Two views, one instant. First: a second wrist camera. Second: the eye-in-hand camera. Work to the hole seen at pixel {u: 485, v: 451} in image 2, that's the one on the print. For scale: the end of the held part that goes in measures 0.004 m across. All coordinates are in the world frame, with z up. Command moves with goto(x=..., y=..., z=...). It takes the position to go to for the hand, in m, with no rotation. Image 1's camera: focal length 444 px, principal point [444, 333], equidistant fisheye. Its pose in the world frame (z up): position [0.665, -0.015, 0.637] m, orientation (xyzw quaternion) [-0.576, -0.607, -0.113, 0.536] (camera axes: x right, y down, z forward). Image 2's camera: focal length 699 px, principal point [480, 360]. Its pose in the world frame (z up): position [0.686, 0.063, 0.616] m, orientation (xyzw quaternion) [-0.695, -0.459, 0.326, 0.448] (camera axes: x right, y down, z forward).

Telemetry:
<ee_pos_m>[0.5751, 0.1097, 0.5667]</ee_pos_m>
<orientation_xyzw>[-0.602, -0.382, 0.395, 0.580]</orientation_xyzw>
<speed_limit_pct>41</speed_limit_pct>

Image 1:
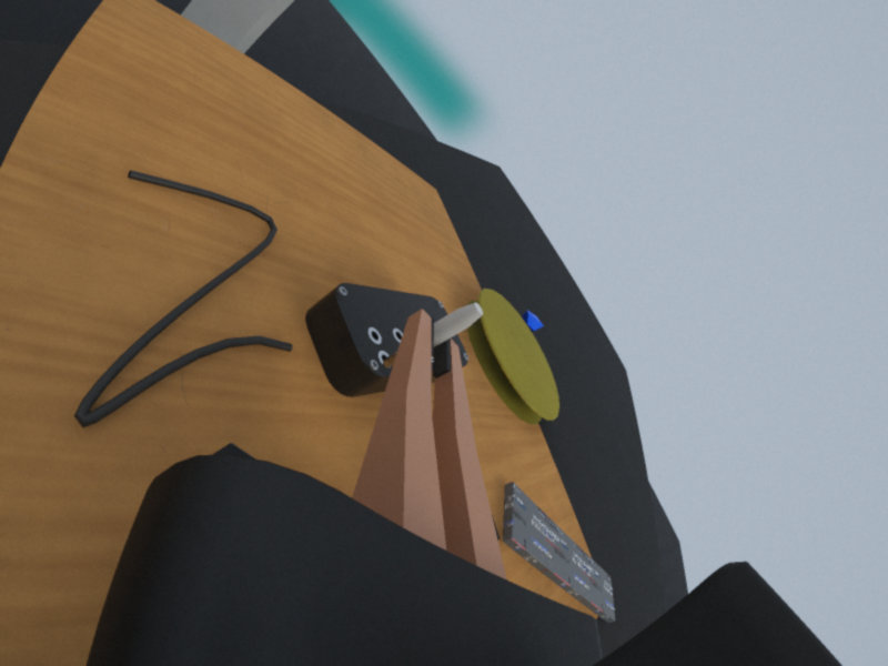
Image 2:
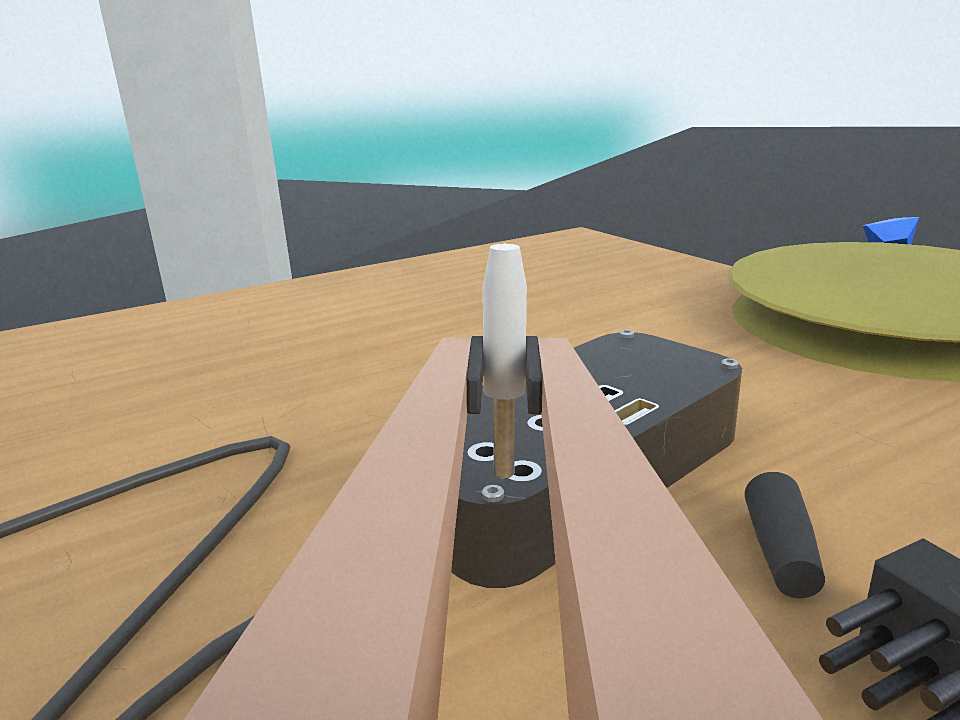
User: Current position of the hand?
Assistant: [0.5751, 0.1097, 0.5667]
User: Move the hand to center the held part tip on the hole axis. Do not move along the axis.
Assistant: goto(x=0.5574, y=0.1128, z=0.5667)
